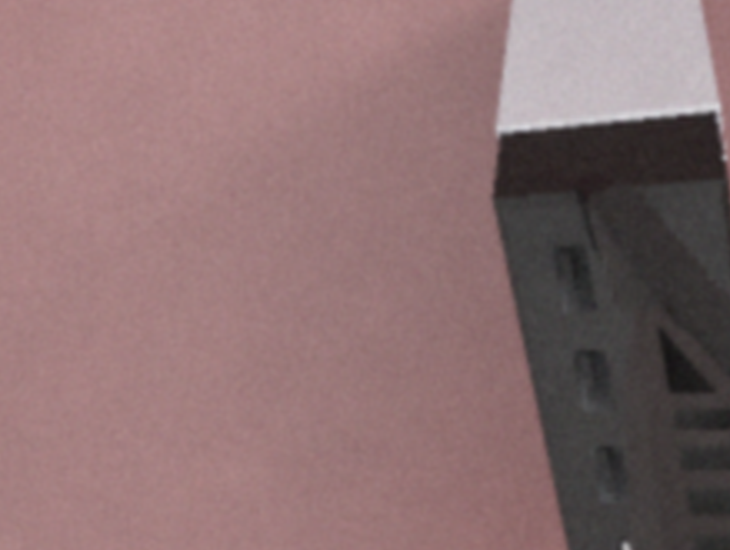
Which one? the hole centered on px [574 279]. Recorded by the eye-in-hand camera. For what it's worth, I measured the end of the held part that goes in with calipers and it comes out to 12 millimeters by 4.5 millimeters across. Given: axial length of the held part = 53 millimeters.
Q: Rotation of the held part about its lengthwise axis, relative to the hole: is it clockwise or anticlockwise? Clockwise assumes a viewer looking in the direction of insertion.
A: anticlockwise
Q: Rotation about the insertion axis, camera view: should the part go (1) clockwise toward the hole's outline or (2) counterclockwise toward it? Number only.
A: 1
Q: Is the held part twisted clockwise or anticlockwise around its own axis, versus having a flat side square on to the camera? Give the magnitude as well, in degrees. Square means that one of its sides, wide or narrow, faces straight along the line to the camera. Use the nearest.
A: clockwise, 19 degrees
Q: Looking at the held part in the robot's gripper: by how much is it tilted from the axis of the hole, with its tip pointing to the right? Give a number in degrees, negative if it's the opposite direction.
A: -16
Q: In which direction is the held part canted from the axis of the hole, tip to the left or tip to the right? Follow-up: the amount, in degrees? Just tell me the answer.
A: left, 16 degrees
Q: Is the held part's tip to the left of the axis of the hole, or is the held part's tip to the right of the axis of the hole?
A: right
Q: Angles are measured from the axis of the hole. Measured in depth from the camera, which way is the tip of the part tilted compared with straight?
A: Away from the camera
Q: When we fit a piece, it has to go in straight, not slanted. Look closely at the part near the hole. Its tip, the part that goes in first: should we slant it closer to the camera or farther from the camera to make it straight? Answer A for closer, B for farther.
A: A
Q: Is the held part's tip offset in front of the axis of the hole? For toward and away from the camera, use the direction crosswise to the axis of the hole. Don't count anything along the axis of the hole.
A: yes
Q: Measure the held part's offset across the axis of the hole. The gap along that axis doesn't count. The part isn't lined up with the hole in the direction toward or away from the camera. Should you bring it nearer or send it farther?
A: Farther
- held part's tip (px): [597, 209]
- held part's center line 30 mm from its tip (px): [671, 307]
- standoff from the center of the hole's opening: 3.2 mm
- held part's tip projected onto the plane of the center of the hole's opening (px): [597, 197]
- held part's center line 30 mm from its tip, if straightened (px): [598, 342]
